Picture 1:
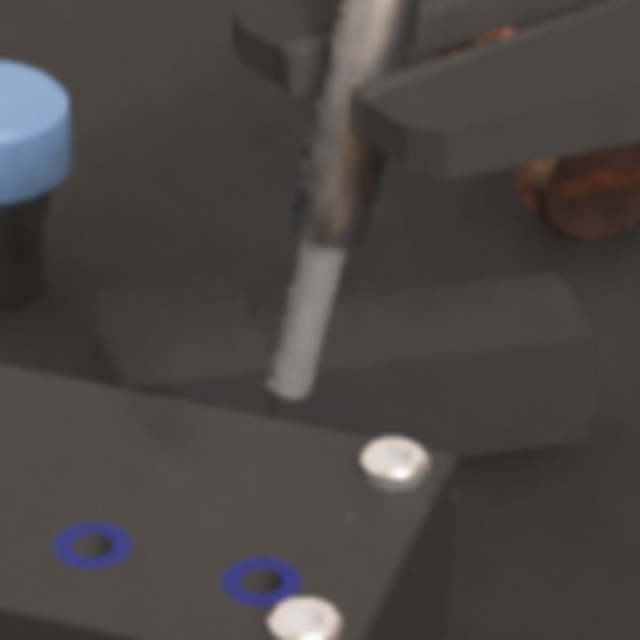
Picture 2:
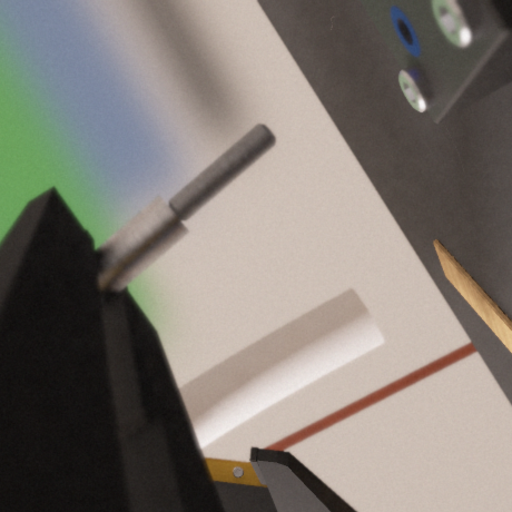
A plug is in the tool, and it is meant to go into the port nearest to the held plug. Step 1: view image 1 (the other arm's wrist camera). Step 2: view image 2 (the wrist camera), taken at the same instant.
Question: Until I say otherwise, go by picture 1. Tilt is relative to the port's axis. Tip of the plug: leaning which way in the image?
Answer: Left

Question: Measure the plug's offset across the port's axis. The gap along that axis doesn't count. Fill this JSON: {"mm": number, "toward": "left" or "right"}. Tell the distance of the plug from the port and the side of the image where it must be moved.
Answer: {"mm": 2.4, "toward": "left"}
